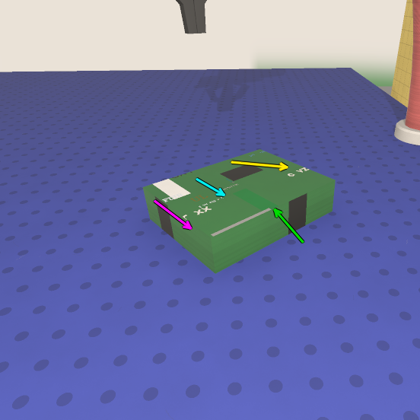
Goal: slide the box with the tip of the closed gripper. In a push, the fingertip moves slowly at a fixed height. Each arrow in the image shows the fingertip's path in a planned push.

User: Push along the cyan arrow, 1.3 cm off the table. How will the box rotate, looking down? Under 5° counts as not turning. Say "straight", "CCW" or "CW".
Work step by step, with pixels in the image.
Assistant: The push goes from [197, 179] to [223, 194].
In the image, it goes mostly right.
The center of mass is at [241, 199]. Projected to the push's height, it's at [242, 204].
The push's line passes through the center of mass.
Pushing right, through the center of mass, slides it with almost no turn.
Answer: straight
